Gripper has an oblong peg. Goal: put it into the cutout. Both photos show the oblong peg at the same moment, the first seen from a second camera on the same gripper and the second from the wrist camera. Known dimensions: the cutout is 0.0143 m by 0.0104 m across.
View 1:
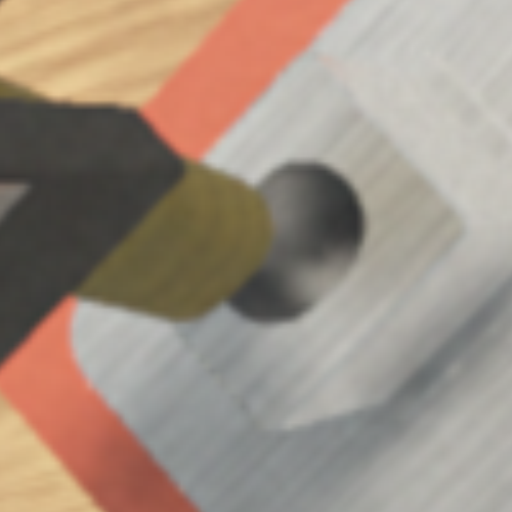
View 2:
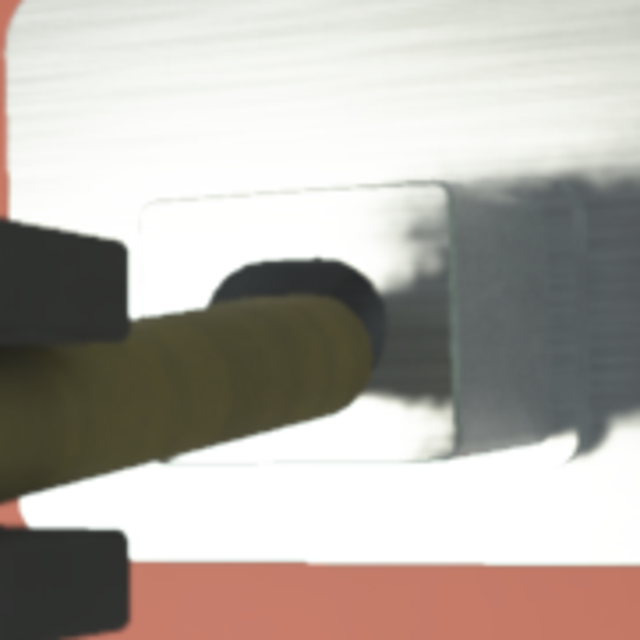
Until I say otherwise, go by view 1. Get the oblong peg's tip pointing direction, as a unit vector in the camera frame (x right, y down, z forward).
[0.49, 0.16, 0.86]

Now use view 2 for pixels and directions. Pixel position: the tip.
(289, 357)

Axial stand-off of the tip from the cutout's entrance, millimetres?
9 mm

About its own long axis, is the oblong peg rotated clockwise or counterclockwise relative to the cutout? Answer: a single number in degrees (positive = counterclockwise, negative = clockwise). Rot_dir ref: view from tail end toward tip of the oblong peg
-1

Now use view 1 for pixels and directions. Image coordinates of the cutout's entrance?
(287, 243)

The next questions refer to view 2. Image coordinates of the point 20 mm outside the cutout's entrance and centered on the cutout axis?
(191, 326)

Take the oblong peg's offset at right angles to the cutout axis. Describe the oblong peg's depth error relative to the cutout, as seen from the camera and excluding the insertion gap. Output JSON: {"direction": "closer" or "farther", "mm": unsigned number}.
{"direction": "closer", "mm": 3}

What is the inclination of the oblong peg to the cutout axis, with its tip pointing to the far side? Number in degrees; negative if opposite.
-6

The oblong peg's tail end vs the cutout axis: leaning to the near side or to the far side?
far side

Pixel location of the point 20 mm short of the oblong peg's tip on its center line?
(150, 386)

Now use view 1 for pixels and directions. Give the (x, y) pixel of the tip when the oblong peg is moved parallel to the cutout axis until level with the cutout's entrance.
(245, 247)

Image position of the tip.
(203, 249)

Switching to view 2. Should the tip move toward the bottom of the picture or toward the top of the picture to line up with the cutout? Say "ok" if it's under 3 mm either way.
ok

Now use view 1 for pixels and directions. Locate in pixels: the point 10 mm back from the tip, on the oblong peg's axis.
(153, 233)

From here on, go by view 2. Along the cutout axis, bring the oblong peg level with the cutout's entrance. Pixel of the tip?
(330, 356)

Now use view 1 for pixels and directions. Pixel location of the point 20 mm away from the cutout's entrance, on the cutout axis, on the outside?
(188, 246)

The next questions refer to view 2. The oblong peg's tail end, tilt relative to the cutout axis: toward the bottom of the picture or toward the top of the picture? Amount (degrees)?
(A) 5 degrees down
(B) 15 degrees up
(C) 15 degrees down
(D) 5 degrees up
A

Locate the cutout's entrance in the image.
(292, 327)

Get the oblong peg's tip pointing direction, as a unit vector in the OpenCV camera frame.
[0.57, -0.12, 0.81]
